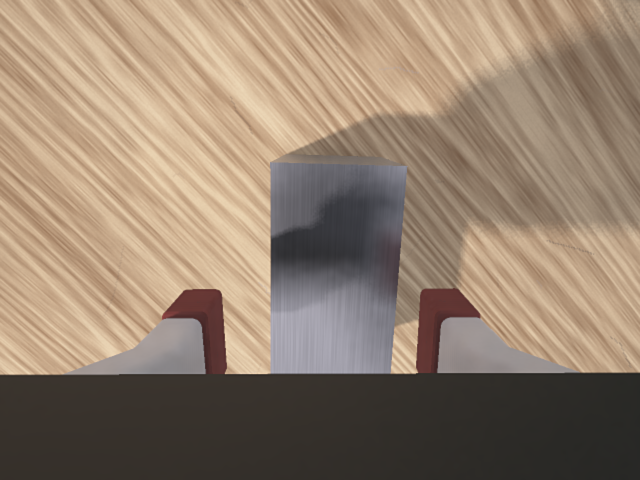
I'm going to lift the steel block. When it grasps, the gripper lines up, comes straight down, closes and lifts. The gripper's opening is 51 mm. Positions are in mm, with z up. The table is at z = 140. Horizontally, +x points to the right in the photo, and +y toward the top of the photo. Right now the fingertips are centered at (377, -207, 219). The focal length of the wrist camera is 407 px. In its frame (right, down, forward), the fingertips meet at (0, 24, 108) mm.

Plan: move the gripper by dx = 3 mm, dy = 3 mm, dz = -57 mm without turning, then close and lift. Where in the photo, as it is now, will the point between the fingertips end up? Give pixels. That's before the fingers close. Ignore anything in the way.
(329, 258)

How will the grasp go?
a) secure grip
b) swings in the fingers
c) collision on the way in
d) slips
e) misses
a
